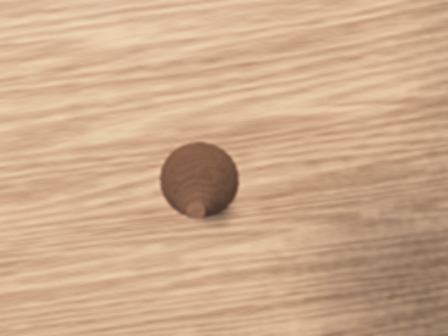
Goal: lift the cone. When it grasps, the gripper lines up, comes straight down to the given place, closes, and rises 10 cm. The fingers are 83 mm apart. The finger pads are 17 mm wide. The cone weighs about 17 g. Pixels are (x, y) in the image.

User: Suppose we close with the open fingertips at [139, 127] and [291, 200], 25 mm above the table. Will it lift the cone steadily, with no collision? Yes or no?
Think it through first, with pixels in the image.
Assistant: Way in: clear.
The fingers overlap it by 7 mm from their tips.
They meet a corner or a slope.
That's too steep for friction to hold.
Answer: No
